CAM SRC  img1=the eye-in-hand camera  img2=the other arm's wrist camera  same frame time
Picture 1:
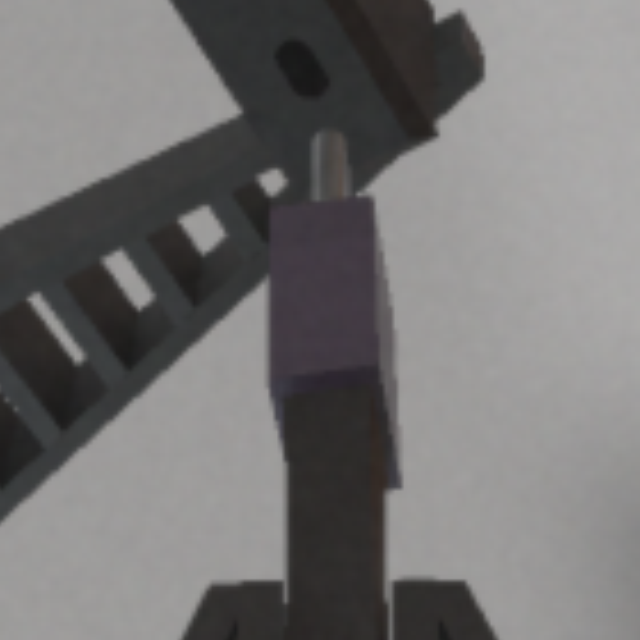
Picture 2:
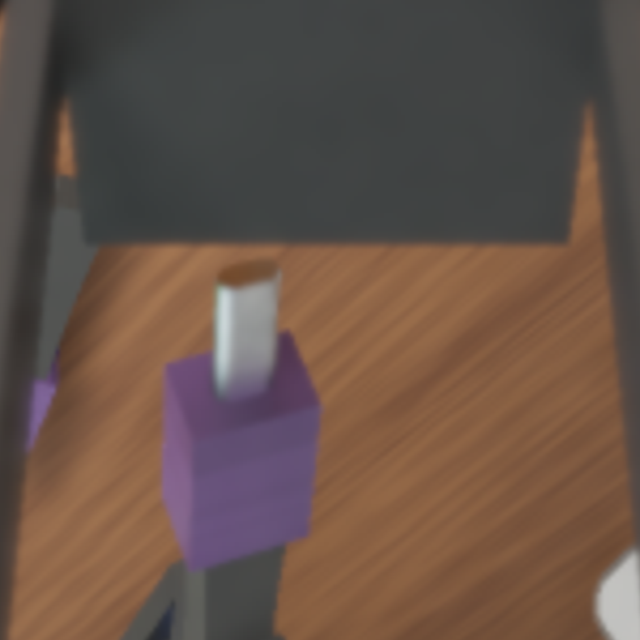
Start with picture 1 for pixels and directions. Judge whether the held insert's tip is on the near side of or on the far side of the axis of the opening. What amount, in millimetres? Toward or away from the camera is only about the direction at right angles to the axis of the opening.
0 mm
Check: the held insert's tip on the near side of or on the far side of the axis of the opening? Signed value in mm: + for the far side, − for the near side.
0
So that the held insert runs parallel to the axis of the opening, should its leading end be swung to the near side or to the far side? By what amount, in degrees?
2.8° to the far side
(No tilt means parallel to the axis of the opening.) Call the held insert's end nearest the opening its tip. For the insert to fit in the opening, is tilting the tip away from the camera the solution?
Yes
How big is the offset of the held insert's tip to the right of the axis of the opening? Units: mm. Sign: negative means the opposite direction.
2
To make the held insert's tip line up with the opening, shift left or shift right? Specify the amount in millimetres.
2 mm left
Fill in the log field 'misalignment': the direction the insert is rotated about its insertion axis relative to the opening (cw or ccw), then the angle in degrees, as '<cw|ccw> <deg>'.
cw 20.5
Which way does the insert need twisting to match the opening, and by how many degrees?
Counterclockwise, 20.5°
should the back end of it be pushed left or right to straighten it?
left
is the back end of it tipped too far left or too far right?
right
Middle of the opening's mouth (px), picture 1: (301, 69)
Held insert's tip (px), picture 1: (331, 155)
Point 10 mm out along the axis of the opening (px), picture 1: (296, 144)
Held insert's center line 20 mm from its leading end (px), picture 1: (334, 351)
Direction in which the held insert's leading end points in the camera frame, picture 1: [-0.01, -0.68, 0.74]
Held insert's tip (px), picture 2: (248, 273)
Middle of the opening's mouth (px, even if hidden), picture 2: (266, 180)
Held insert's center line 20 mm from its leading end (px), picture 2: (238, 458)
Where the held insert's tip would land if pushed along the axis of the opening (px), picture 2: (243, 154)
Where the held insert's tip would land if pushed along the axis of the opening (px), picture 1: (334, 74)
